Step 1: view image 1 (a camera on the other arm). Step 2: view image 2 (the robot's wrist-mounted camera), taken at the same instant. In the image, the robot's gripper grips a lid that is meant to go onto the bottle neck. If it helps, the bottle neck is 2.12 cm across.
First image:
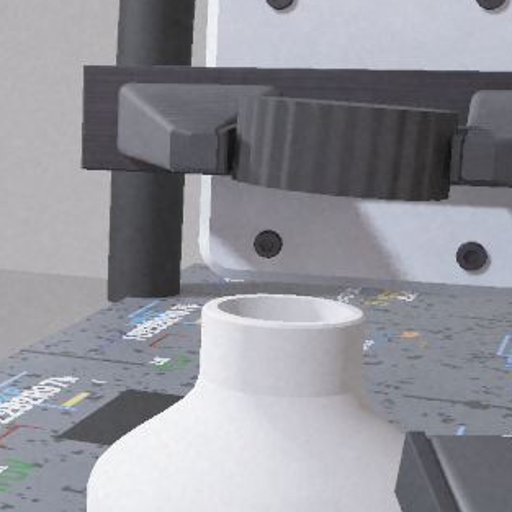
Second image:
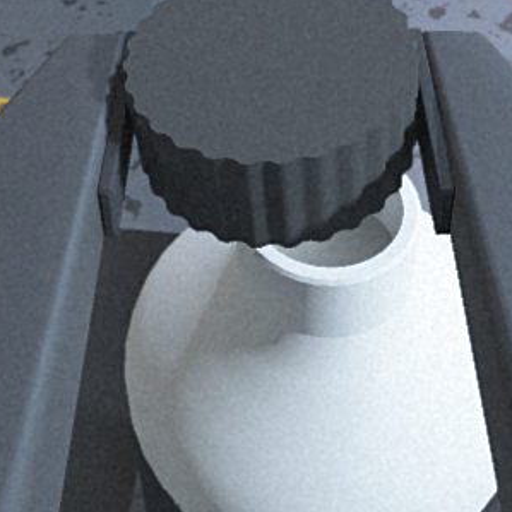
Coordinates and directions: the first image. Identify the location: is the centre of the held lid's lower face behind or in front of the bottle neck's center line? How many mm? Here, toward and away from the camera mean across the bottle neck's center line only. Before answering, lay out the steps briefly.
The first image: leading end at [337, 187], bottle neck at [283, 308]
The second image: leading end at [276, 132], bottle neck at [327, 203]
Let g be the gap along the axis, d the offset away from the first image's camera, and s the offset to the right in the first image
s ≈ 6.2 mm
In the first image it looks 16.5 mm out along the axis: 0.98 g + 0.19 d = 16.5
In the second image it looks 6.7 mm out along the axis: 0.66 g - 0.74 d - 0.14 s = 6.7
Solving: g = 16.0 mm, d = 4.1 mm
Answer: Behind, 4.1 mm

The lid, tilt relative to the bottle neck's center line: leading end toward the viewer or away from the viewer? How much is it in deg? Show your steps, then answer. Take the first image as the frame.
If it were straight, the lid would be seen about 84° from end-on
It's seen about 86° from end-on
Its top leans 86 - 84 = 2° away from the viewer, so its leading end points toward the viewer
Answer: Toward, 2°

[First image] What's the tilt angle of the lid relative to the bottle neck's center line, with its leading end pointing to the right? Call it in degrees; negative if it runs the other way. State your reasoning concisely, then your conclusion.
Leading end at [337, 187]
10 mm back along its center line: [346, 112]
If it were straight, that would be at [341, 112]
The difference has a component of 4.7 px to the right
At about 7.88 px/mm, that's 4.7 / 7.88 = 0.6 mm
Its top leans asin(0.6 / 10) = 3° that way, so its leading end points to the left
Answer: -3

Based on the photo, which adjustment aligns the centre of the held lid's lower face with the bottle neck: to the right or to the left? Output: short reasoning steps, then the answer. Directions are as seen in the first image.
Leading end at [337, 187], bottle neck at [283, 308]
Gap along the axis ≈ 16.0 mm
Pushed straight on, it lands at [330, 305]
Its miss has a component of 47.4 px to the right
Scale that way ≈ 7.69 px/mm
Offset = 47.4 / 7.69 = 6.2 mm
Answer: Left

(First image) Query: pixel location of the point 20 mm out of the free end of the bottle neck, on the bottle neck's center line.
[290, 159]

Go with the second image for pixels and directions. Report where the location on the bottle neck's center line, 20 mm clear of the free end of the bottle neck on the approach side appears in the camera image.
[331, 71]

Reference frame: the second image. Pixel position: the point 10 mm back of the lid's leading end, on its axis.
[270, 59]

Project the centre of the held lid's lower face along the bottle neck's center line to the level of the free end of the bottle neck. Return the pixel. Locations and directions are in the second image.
[277, 237]

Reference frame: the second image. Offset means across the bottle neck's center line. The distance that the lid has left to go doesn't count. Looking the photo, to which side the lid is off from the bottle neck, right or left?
Left

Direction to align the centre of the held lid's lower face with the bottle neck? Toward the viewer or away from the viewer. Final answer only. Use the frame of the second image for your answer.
Away
